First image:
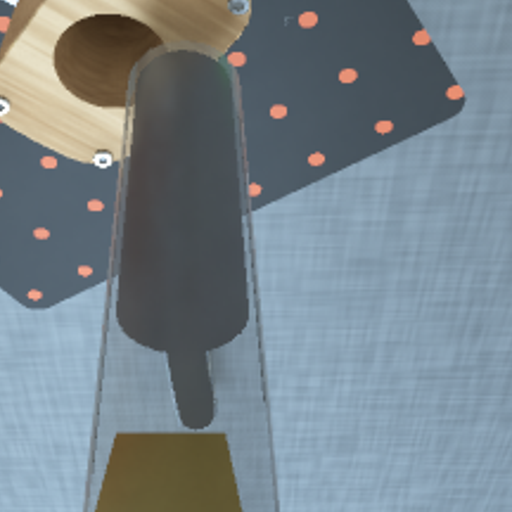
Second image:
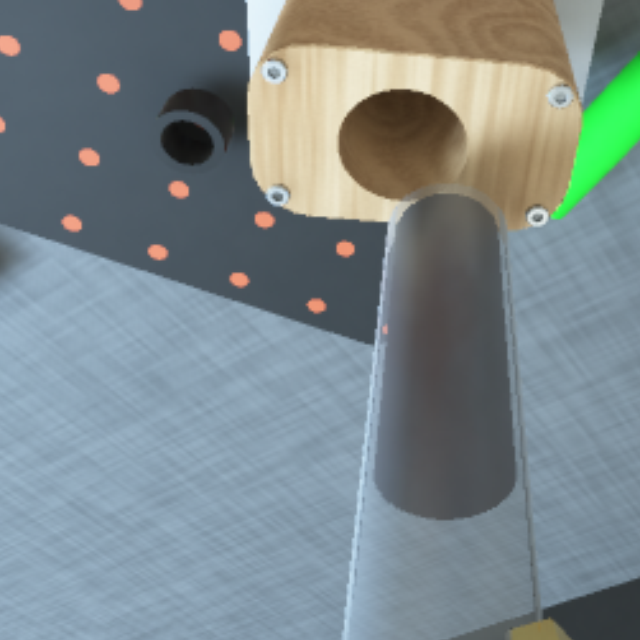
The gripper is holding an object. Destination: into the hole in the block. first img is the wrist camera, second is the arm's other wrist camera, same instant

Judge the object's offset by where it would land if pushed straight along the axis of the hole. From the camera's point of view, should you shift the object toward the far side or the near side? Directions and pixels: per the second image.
The near side
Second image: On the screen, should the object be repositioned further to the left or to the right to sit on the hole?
It should be repositioned further to the left.
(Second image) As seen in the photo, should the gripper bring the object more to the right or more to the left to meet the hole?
It should bring it more to the left.
